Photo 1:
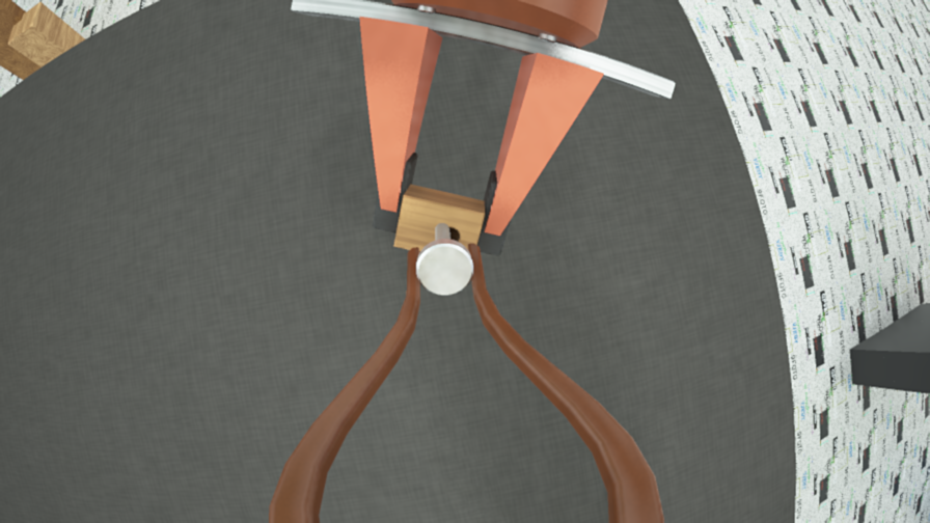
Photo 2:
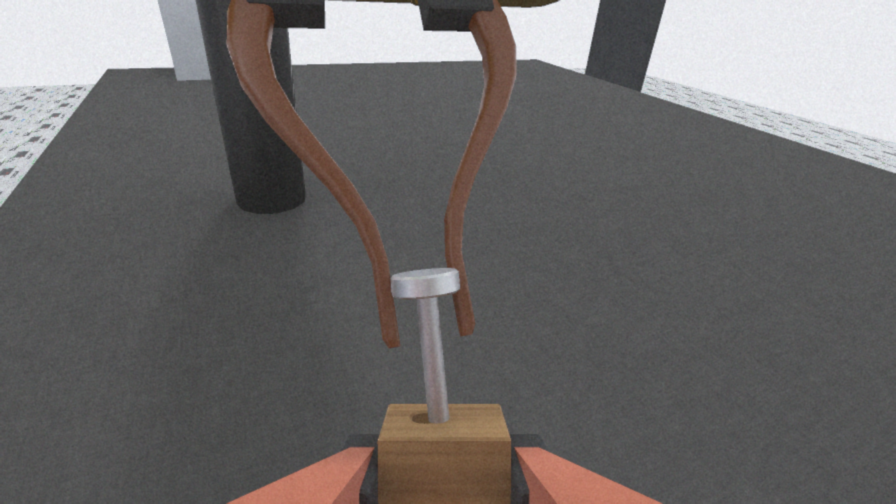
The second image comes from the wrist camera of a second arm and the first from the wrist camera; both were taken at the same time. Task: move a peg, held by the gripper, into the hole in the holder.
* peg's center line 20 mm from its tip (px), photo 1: (443, 254)
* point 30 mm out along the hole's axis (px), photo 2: (424, 276)
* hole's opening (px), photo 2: (425, 416)
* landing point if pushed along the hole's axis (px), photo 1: (442, 229)
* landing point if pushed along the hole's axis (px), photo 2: (439, 420)
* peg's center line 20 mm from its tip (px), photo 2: (429, 324)
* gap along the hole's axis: 0.4 mm
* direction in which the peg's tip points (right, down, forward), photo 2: [0.10, 0.99, 0.06]
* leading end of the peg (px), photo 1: (442, 229)
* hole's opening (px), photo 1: (450, 236)
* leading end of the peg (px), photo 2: (439, 418)

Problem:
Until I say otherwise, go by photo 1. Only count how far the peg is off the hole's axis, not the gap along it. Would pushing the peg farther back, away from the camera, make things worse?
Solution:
No

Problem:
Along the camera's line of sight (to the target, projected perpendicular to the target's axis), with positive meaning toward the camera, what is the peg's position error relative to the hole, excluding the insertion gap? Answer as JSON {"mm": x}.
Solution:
{"mm": 1.9}

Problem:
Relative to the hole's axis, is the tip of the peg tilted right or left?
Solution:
left

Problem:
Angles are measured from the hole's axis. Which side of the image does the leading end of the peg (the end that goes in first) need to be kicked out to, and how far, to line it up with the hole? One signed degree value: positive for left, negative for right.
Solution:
-6°
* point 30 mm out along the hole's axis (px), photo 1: (443, 276)
